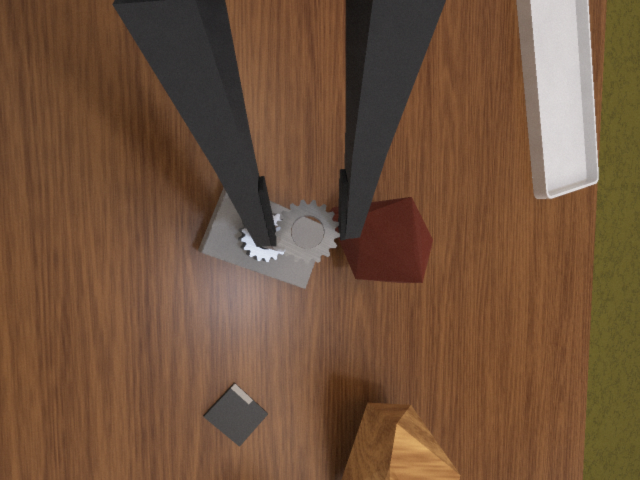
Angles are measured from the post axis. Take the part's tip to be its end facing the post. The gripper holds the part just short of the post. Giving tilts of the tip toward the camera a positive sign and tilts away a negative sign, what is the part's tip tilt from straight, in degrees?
-27°
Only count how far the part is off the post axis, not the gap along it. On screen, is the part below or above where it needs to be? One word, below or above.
above
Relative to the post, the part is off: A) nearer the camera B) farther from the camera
B
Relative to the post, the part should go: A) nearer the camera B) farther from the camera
A
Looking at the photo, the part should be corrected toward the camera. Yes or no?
Yes
